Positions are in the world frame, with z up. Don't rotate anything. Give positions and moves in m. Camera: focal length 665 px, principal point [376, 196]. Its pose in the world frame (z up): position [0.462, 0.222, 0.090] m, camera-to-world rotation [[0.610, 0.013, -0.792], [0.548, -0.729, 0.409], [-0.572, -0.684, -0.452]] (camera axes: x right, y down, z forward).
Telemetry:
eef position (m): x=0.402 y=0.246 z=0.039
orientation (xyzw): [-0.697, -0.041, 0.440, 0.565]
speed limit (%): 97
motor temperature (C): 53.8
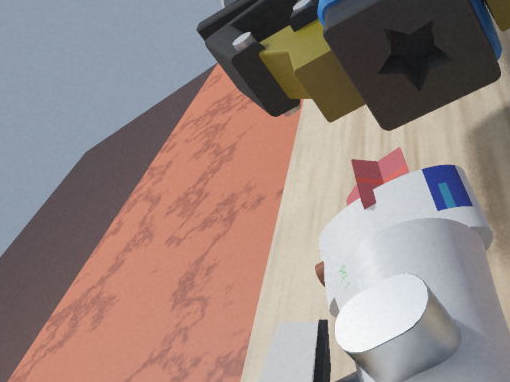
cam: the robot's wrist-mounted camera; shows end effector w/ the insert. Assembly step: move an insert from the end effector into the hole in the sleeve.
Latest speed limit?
97%
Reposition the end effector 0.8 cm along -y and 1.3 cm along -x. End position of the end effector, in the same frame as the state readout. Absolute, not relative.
x=0.389 y=0.238 z=0.039
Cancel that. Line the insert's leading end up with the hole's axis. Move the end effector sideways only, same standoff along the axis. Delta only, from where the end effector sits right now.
x=0.008 y=0.007 z=0.006
